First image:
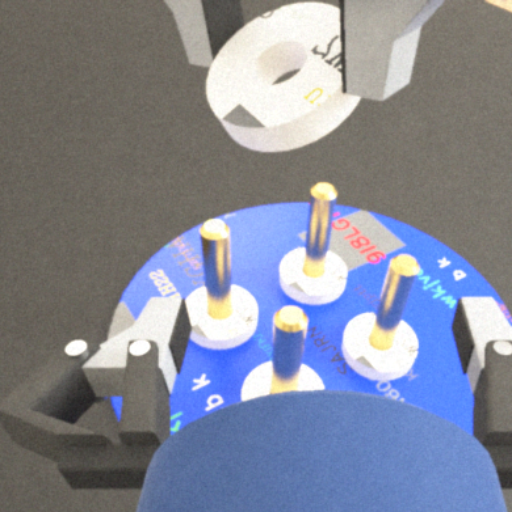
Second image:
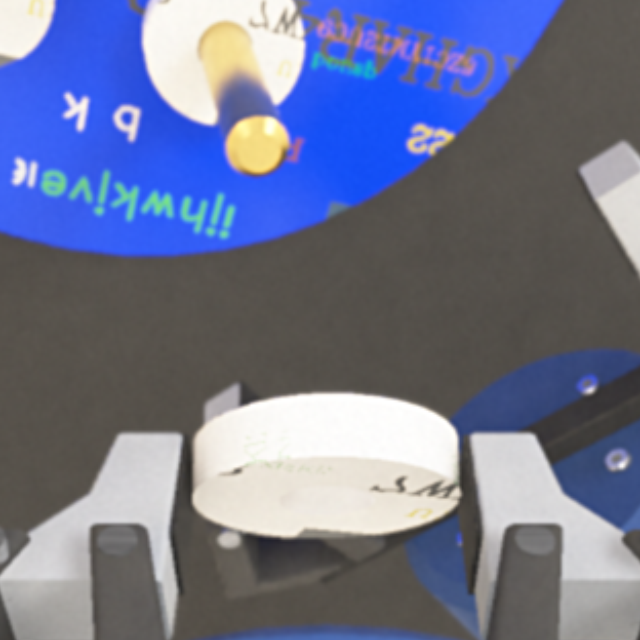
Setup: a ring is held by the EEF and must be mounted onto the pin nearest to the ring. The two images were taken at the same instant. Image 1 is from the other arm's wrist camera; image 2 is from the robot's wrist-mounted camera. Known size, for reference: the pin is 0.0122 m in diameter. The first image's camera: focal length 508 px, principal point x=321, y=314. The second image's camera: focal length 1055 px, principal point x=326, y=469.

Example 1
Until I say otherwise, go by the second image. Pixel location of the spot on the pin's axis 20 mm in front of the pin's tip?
x=276, y=202

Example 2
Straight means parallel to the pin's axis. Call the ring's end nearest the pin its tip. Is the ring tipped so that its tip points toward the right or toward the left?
Its tip points toward the right.

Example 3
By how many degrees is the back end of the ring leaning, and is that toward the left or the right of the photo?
15°, toward the left.

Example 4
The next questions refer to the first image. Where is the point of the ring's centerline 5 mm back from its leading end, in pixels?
x=284, y=73

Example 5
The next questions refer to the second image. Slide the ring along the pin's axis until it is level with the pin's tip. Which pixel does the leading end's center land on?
x=244, y=171

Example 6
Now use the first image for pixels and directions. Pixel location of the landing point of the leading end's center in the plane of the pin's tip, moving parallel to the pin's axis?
x=277, y=316

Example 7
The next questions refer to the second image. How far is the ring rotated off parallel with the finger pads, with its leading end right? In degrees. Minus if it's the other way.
-1

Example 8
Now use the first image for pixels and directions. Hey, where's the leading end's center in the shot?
x=292, y=90

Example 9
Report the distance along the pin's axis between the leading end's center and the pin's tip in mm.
81.7 mm

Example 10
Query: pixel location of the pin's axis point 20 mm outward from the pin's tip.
x=295, y=275

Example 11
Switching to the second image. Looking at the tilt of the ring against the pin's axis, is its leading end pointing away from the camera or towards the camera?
towards

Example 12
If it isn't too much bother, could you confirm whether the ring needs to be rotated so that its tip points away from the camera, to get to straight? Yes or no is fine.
Yes

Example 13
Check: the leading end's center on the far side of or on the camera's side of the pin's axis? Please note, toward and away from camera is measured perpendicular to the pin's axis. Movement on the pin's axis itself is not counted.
far side

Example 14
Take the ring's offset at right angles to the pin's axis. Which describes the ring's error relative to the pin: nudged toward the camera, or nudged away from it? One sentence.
It's nudged away from the camera.

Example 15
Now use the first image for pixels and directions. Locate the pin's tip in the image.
x=291, y=315

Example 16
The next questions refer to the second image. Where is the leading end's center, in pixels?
x=325, y=446

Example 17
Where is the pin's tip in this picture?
x=259, y=152

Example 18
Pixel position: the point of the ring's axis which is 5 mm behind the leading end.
x=326, y=480

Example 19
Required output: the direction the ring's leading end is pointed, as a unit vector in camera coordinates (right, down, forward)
[-0.02, -0.94, 0.33]
